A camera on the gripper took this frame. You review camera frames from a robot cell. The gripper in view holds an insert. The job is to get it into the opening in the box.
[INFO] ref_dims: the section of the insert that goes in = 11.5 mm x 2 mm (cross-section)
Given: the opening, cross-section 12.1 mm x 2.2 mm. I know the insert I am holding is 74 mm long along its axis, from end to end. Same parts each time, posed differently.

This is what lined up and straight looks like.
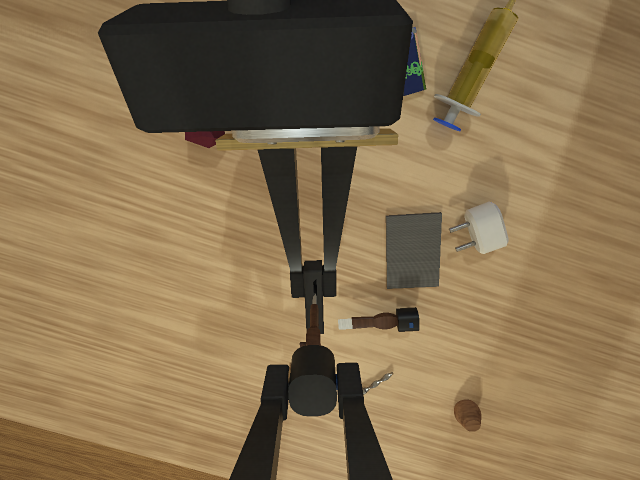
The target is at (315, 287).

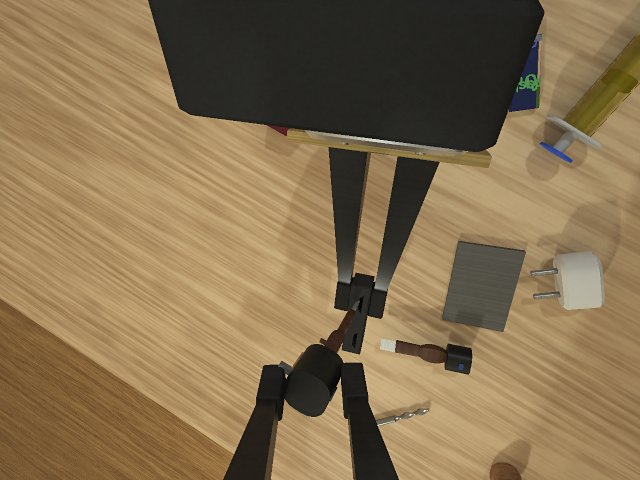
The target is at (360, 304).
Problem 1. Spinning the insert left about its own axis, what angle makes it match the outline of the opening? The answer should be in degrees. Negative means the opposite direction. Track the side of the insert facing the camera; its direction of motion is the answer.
14.3
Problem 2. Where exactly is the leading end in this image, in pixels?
(355, 307)

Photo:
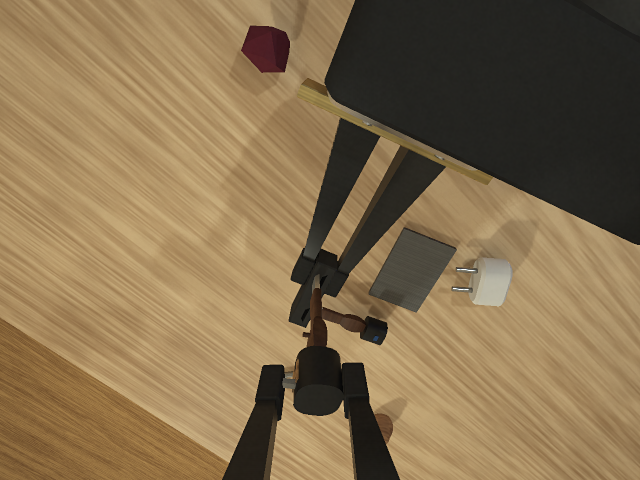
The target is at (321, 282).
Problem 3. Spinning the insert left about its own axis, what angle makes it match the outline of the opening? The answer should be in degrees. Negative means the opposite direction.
-9.6
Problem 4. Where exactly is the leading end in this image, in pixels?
(315, 280)

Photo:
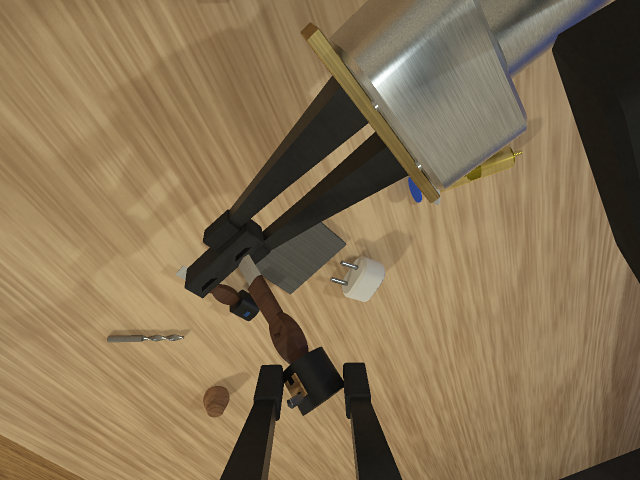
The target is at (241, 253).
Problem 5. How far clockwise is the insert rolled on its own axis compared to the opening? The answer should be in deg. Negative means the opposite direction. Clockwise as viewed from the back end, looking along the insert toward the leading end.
-25.2
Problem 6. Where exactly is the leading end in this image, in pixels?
(242, 261)

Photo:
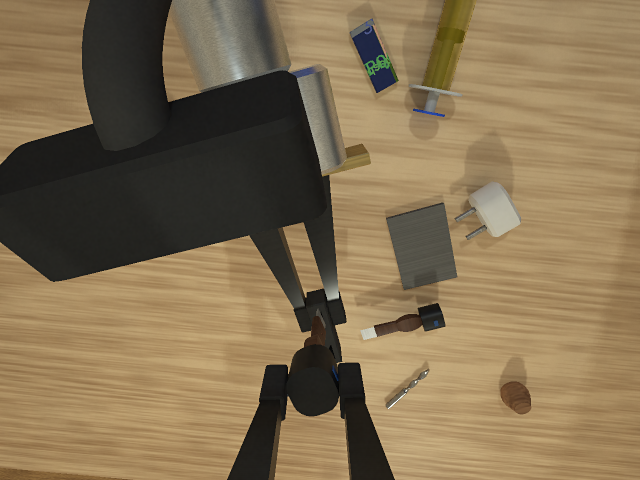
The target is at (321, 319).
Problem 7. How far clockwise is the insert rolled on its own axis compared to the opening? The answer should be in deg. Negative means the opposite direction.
-8.7
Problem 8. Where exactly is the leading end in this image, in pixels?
(320, 316)

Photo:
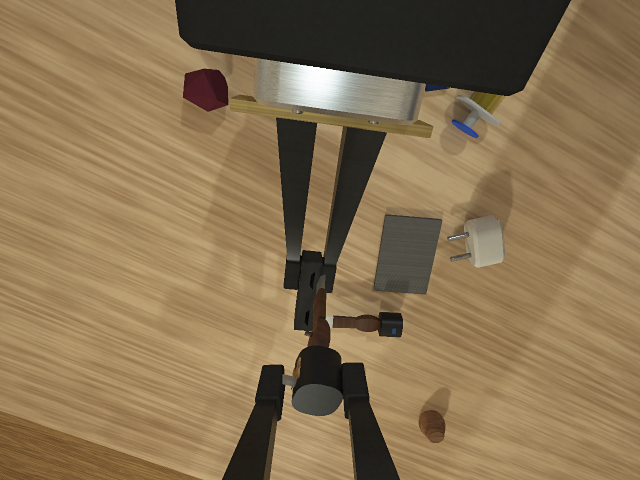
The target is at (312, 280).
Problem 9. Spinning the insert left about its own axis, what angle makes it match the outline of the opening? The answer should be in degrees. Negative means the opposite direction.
11.8
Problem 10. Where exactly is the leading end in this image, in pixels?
(320, 280)

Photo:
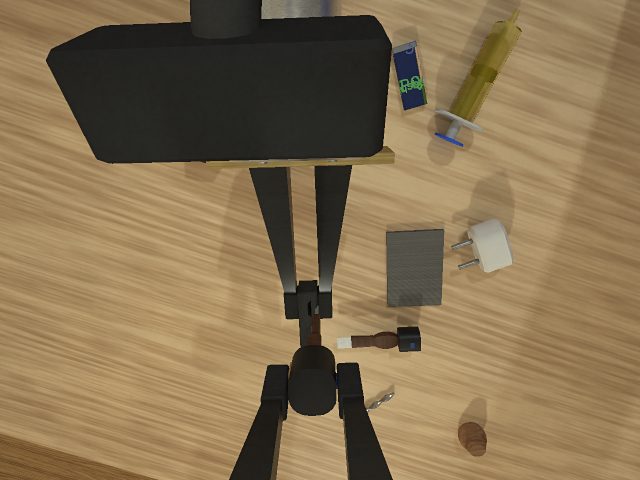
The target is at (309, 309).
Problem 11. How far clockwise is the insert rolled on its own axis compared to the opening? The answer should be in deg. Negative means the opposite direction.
0.0
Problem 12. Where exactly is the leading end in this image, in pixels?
(317, 314)

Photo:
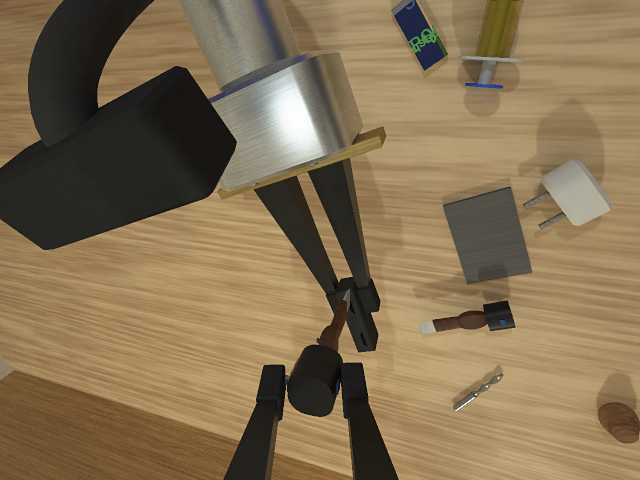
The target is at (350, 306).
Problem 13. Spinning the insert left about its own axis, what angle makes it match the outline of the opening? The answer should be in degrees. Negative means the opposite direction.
18.4
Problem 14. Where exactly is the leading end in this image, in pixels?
(348, 296)
